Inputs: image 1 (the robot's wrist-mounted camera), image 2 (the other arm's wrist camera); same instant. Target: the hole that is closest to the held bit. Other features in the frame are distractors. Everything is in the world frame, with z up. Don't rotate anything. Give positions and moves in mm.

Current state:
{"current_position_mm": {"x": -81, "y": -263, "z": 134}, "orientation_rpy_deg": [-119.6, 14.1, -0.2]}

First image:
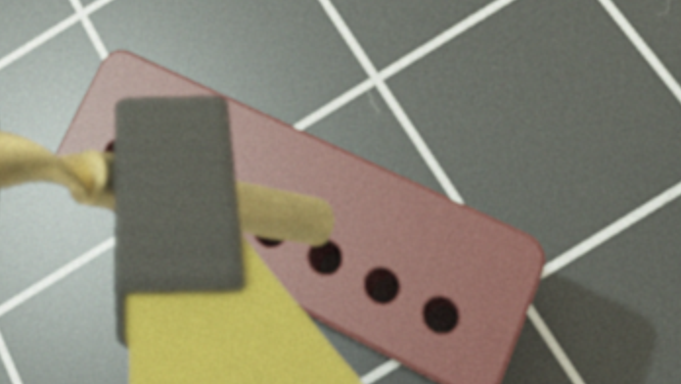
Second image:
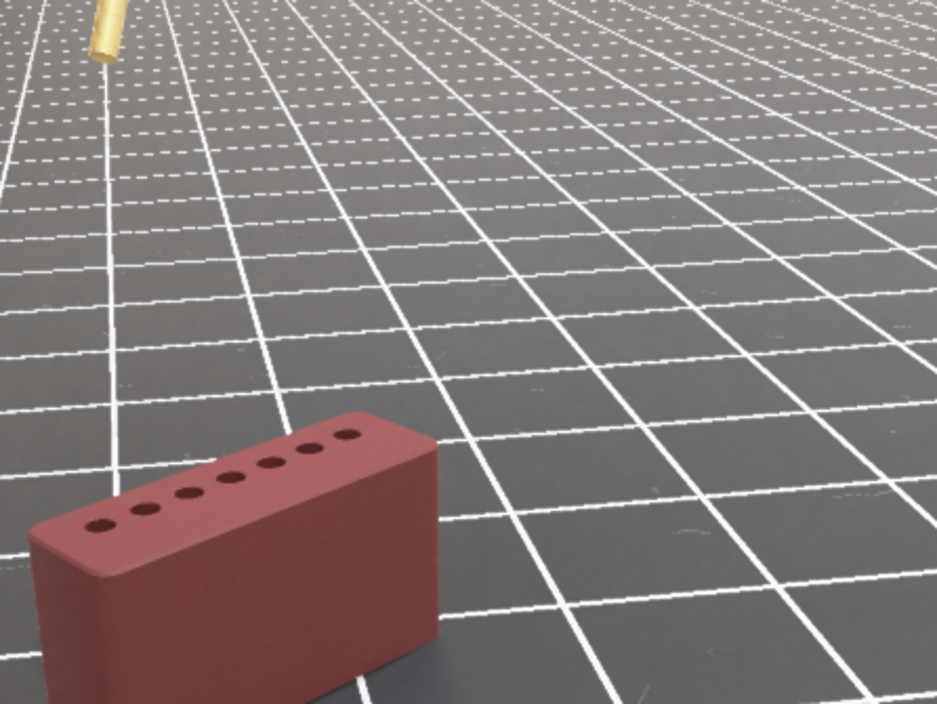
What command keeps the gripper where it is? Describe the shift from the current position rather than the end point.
{"x": 0, "y": 0, "z": 0}
